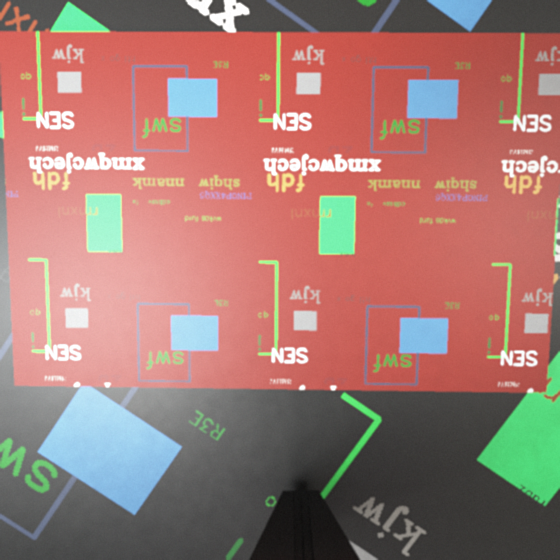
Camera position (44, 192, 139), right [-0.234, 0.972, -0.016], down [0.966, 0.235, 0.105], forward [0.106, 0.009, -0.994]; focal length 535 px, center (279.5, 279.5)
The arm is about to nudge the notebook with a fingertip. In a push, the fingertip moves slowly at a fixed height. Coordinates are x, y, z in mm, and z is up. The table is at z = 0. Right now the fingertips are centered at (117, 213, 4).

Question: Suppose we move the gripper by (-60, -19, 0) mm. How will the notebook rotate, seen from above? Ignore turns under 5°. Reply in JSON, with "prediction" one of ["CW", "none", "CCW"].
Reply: {"prediction": "none"}

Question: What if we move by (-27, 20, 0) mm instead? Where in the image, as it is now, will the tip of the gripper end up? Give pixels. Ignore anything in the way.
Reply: (401, 433)
